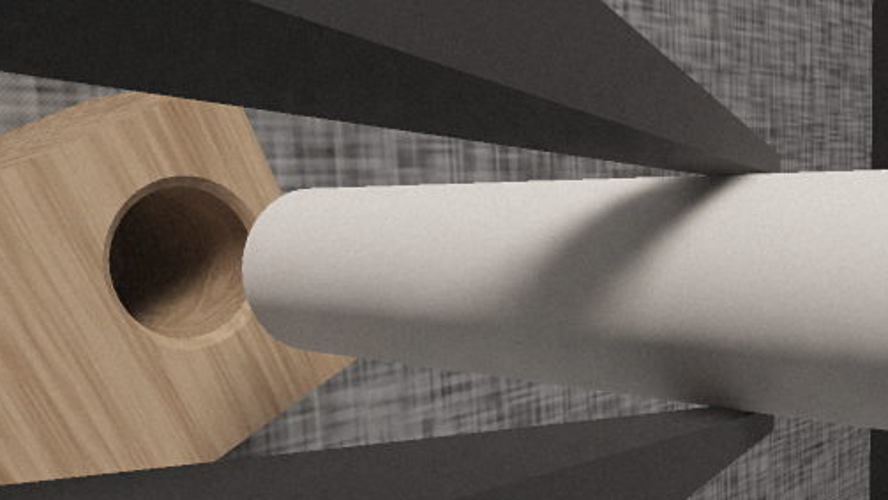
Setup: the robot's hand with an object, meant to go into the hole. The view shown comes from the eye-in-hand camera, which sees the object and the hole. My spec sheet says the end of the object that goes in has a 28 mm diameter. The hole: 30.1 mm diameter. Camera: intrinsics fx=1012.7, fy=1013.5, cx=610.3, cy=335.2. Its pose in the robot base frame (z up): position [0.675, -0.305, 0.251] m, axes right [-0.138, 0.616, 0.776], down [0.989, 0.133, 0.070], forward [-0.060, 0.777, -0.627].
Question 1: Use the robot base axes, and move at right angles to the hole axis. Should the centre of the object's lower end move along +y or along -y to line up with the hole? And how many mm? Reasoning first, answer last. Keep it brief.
Move down in the image ≈ -0.2 mm, along [0.99, 0.14, 0.00]
Move farther from the camera ≈ -0.8 mm, along [-0.14, 0.99, 0.00]
y: -0.2 × 0.14 + -0.8 × 0.99 = -0.8 mm
So: -y, 0.8 mm
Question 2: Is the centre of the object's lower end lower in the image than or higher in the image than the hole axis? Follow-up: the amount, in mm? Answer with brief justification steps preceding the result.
Tip at (312, 270), hole at (190, 263)
Gap along the axis ≈ 39.4 mm
Pushed straight in, it lands at (194, 264)
Its miss has a component of 1.0 px down in the image
Scale that way ≈ 5.07 px/mm
Offset = 1.0 / 5.07 = 0.2 mm
So: lower, 0.2 mm
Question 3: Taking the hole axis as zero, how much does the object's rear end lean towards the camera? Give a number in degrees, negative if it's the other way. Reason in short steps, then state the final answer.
If it were straight, the object would be seen about 35° from end-on
It's seen about 35° from end-on
Its rear end leans 35 - 35 = 0°
So: 0
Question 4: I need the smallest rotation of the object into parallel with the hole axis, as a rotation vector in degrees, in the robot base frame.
[0, 0, 0]
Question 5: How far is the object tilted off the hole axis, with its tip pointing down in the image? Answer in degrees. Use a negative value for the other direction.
0
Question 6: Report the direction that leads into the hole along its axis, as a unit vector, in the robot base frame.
[0.00, 0.00, -1.00]
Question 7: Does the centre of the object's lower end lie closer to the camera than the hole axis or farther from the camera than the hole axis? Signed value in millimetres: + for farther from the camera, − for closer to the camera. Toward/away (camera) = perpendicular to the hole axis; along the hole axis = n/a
0.8
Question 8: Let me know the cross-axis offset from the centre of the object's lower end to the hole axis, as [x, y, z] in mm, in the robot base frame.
[-0.1, -0.8, 0.0]
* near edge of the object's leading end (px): (246, 266)
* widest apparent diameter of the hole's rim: 153 px
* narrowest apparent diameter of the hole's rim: 144 px
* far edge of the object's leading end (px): (370, 272)
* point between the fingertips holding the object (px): (758, 292)
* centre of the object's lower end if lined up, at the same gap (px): (308, 268)
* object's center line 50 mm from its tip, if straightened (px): (519, 280)
